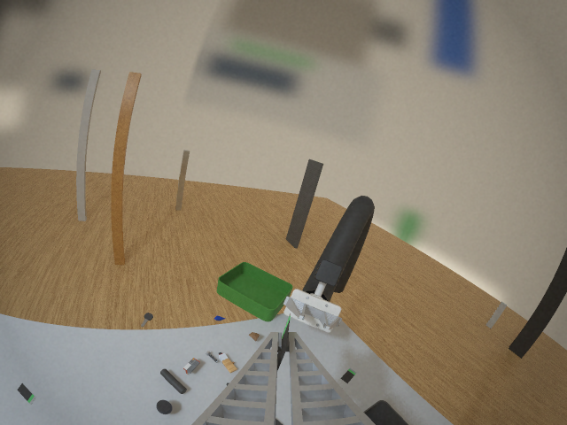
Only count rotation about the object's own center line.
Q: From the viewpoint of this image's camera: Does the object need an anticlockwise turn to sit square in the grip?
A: Yes
